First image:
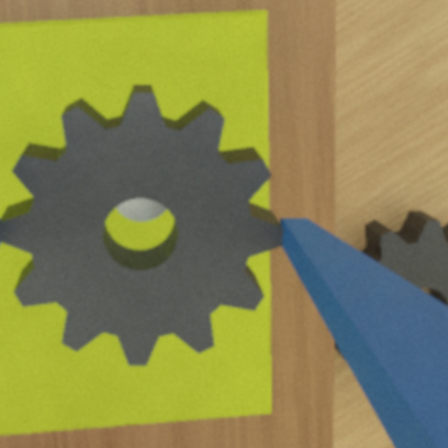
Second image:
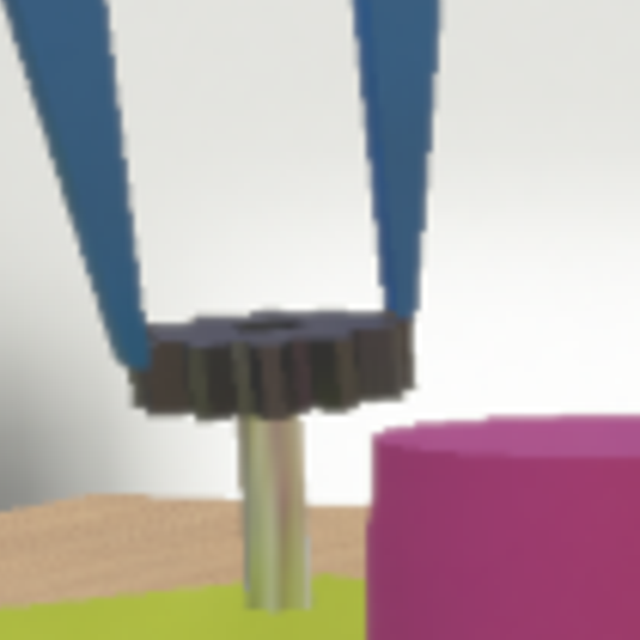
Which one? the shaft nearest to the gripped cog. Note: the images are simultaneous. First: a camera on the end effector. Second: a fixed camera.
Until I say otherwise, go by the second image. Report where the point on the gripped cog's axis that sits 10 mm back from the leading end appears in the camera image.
[270, 341]
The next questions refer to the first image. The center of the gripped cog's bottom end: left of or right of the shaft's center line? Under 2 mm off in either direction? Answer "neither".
neither
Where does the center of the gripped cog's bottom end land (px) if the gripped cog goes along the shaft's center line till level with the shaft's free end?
[138, 213]
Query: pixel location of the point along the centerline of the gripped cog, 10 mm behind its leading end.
[140, 230]
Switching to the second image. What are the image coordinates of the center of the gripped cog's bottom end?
[276, 398]
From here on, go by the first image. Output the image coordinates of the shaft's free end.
[142, 191]
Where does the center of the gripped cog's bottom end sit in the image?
[139, 216]
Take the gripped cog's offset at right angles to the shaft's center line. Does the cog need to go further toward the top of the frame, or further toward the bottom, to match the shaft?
Further toward the top
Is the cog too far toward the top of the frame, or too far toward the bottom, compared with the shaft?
Too far toward the bottom
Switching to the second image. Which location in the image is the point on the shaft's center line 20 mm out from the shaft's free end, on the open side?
[262, 297]
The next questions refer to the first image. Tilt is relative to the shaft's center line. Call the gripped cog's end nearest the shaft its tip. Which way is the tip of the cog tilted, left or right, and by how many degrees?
Right, 5 degrees
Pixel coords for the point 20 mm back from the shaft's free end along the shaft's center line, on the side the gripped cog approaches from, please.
[153, 214]
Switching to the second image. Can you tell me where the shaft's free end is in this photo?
[268, 413]
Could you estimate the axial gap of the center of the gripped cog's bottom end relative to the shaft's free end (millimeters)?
3 mm
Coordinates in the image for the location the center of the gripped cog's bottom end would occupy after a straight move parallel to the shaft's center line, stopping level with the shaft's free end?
[277, 415]
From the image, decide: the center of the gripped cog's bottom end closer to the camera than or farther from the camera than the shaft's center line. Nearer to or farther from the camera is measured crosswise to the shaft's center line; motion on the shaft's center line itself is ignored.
Closer
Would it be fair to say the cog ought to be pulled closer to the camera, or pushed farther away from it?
pushed
